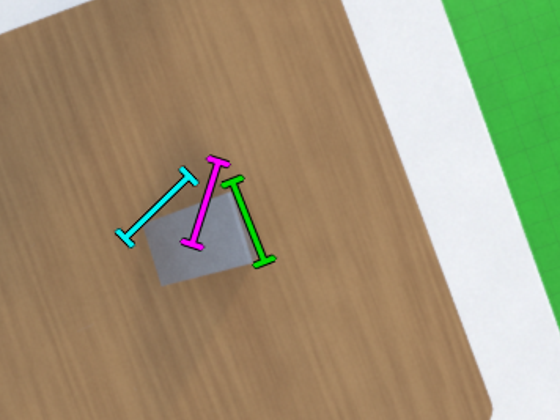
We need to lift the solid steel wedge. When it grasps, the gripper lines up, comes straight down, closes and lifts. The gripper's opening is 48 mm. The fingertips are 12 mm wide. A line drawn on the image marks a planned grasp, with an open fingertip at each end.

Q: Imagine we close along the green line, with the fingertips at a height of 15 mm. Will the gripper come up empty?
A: No.
